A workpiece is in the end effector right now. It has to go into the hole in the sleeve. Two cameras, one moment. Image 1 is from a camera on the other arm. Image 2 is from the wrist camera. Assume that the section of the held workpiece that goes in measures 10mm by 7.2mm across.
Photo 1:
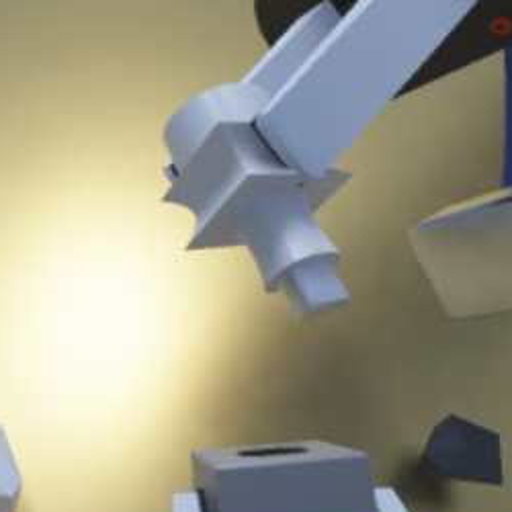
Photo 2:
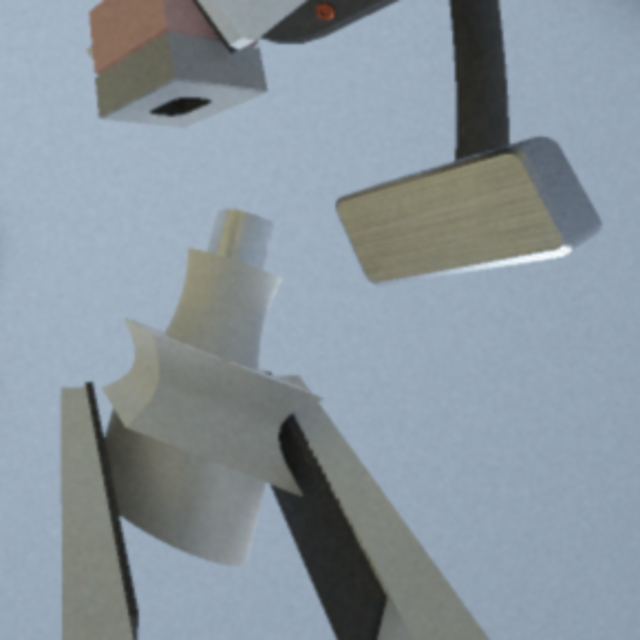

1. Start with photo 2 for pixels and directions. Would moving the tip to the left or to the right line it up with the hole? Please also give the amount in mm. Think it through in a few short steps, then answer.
Tip at [245, 216], hole at [179, 107]
Gap along the axis ≈ 21.9 mm
Pushed straight in, it lands at [223, 85]
Its miss has a component of 46.5 px to the right
Scale that way ≈ 5.89 px/mm
Offset = 46.5 / 5.89 = 7.9 mm
Final answer: Left, 7.9 mm
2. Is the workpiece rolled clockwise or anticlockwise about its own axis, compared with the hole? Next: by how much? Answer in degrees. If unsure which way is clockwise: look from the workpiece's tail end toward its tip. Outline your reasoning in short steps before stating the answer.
Across its tip, its midline runs from [224, 209] to [266, 224]
Matched to the hole, that would run from [228, 209] to [261, 223]
So it's rolled about 25° anticlockwise
Final answer: Anticlockwise, 25°
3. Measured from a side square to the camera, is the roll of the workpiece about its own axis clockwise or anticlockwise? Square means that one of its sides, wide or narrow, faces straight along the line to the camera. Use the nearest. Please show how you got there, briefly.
Across its tip, its midline runs from [224, 209] to [266, 224]
Square to the camera, that would run from [223, 209] to [268, 223]
So it's rolled about 16° clockwise
Final answer: Clockwise
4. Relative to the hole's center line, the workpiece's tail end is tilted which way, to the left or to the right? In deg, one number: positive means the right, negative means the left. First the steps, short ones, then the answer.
Tip at [245, 216]
30 mm back along its center line: [193, 413]
If it were straight, that would be at [281, 431]
The difference has a component of 84.7 px to the left
At about 7.25 px/mm, that's 84.7 / 7.25 = 11.7 mm
Its tail end leans asin(11.7 / 30) = 23° that way, so its tip points to the right
Final answer: -23
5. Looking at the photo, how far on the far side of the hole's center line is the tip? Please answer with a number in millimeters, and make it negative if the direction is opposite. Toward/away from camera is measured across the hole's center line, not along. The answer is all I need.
-9.5
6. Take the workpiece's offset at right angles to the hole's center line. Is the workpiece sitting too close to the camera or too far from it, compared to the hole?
Too close
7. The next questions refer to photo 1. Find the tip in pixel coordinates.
[323, 310]
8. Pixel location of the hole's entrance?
[271, 451]
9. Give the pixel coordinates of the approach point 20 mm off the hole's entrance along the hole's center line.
[256, 326]
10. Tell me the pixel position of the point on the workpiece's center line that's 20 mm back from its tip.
[271, 216]
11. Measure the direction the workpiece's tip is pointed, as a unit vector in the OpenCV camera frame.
[0.34, 0.80, -0.49]
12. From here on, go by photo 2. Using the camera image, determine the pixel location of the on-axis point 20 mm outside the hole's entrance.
[195, 216]
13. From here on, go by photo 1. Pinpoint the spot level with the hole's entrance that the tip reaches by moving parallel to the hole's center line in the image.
[344, 444]
